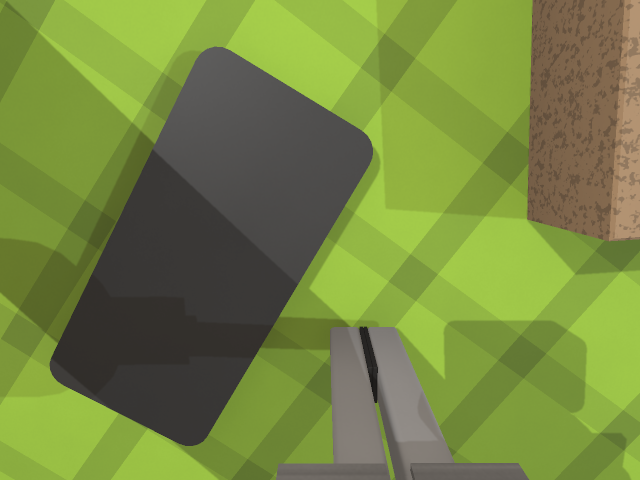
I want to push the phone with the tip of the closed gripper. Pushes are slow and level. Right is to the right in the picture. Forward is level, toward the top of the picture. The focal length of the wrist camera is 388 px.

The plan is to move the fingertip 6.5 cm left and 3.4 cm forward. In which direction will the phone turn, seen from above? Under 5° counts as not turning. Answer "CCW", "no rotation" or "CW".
no rotation

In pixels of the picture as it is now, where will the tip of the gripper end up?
(184, 252)

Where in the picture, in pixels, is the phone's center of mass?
(205, 263)
